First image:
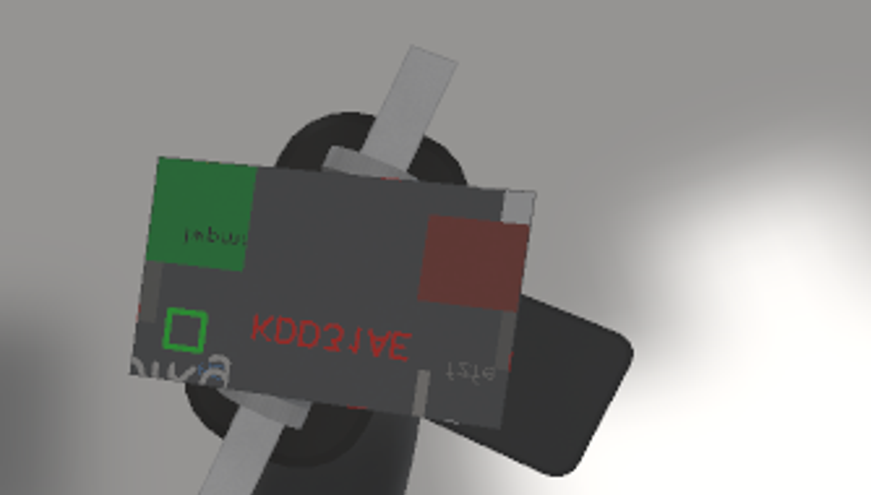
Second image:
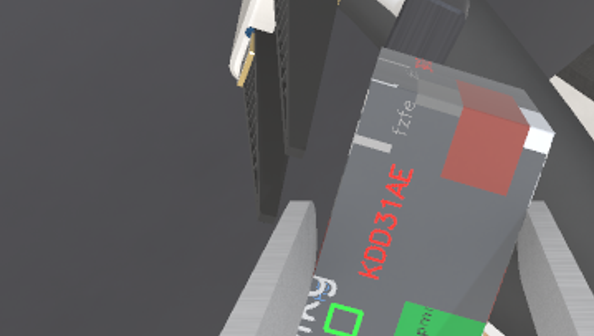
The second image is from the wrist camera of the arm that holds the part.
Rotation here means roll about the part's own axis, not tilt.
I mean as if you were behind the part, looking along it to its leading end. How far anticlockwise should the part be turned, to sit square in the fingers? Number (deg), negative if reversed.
17

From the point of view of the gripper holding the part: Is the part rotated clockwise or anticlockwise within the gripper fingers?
clockwise

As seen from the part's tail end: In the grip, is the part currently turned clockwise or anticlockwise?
clockwise
